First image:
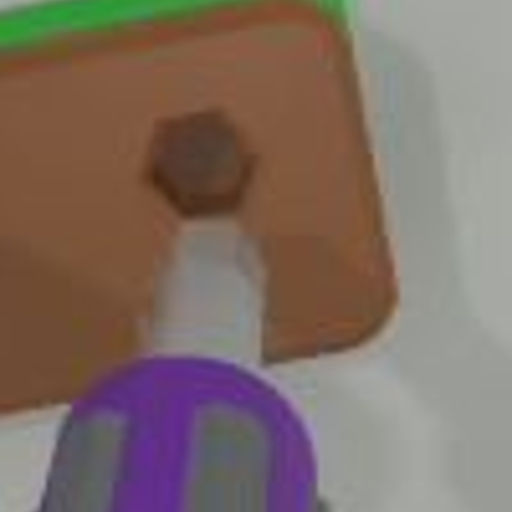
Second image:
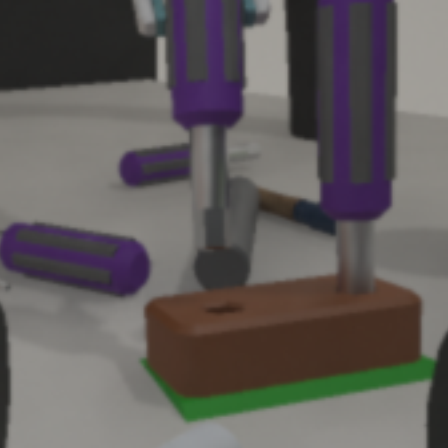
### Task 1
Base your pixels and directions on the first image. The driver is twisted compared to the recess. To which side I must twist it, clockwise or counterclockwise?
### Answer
Counterclockwise
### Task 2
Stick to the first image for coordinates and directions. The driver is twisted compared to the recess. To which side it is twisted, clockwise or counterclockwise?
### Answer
Clockwise
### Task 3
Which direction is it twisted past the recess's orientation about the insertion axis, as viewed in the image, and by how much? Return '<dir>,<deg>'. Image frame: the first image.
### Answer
clockwise,13
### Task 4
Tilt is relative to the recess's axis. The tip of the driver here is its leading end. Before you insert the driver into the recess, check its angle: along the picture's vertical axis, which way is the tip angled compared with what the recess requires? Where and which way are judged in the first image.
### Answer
Up
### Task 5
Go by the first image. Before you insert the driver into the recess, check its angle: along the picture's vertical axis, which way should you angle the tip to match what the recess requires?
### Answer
Down
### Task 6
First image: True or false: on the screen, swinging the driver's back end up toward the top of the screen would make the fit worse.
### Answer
False
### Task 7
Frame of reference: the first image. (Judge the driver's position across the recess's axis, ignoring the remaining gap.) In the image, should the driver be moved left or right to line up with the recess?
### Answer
Left
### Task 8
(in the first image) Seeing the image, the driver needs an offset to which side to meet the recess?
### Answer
The left
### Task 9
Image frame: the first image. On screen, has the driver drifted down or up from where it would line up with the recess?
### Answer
Down
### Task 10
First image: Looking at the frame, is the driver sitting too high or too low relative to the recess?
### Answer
Too low
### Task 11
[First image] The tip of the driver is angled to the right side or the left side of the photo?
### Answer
It is angled to the right side.
